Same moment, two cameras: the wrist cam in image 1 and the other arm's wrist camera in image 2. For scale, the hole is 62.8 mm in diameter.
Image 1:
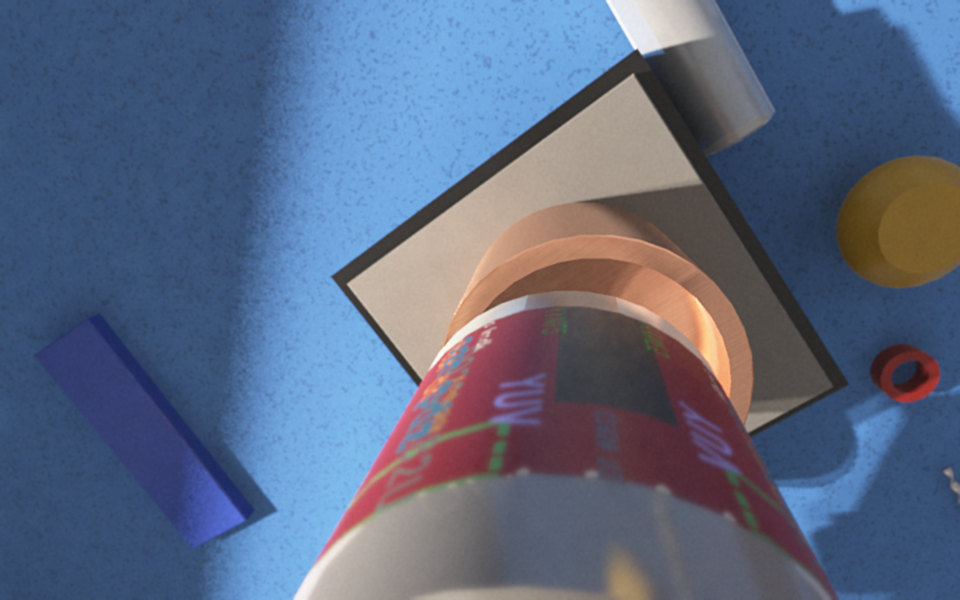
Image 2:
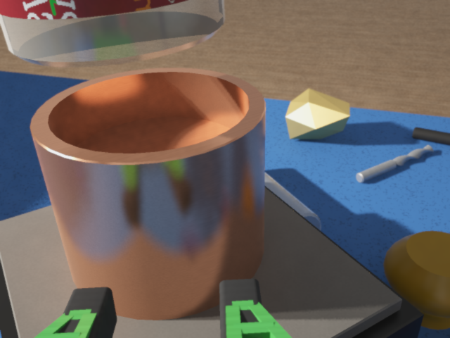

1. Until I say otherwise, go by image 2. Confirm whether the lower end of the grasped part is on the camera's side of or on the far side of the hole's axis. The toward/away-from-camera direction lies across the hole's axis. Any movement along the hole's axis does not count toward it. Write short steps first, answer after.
Image 2: leading end at [121, 34], hole at [150, 105]
Image 1: leading end at [568, 436], hole at [591, 389]
Let g be the gap along the axis, d the offset away from image 2's camera, and s the offset to the right in image 2
s ≈ -5.9 mm
In image 2 it looks 21.3 mm out along the axis: 0.92 g + 0.38 d + 0.01 s = 21.3
In image 1 it looks 8.6 mm out along the axis: 0.42 g - 0.9 d - 0.11 s = 8.6
Solving: g = 22.5 mm, d = 1.7 mm
Answer: far side
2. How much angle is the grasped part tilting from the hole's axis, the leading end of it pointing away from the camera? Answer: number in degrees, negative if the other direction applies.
-1
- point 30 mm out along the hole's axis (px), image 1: [602, 455]
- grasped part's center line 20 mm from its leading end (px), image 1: [566, 494]
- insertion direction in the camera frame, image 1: [0.10, -0.28, 0.95]
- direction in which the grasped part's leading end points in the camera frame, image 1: [0.14, -0.28, 0.95]
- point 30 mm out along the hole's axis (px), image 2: [138, 7]
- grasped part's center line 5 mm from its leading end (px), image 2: [117, 17]
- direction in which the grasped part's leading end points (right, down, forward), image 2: [0.08, 0.85, 0.51]
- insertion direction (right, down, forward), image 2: [0.03, 0.86, 0.52]
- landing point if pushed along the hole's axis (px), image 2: [131, 105]
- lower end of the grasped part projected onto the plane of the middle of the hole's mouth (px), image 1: [565, 389]
